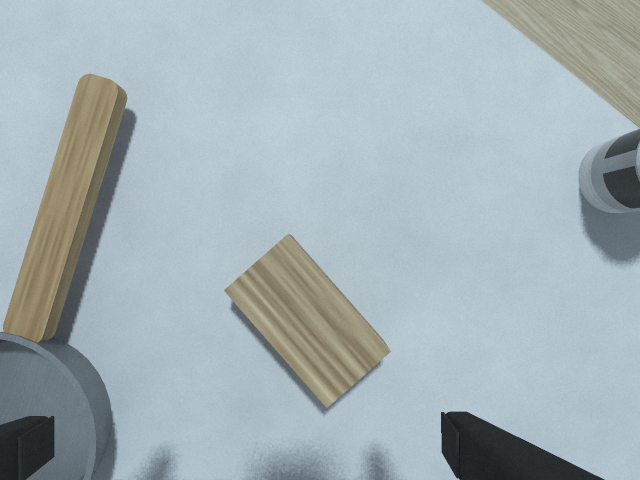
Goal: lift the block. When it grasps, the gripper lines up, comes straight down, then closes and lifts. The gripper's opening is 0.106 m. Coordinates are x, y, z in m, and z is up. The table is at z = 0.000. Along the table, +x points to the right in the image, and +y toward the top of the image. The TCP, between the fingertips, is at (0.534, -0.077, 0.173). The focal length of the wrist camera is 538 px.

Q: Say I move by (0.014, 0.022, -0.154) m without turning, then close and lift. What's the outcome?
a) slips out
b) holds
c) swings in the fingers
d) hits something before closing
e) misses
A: b

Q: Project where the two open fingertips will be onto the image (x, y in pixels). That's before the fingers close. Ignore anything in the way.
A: (216, 300) and (405, 298)

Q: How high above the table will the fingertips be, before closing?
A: 0.018 m

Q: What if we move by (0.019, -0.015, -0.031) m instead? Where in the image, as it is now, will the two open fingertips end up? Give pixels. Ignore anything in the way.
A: (157, 448) and (477, 444)

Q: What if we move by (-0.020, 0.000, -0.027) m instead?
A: (35, 408) and (361, 404)

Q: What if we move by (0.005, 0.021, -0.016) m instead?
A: (99, 347) and (447, 343)

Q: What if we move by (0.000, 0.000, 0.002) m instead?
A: (51, 438) and (442, 434)
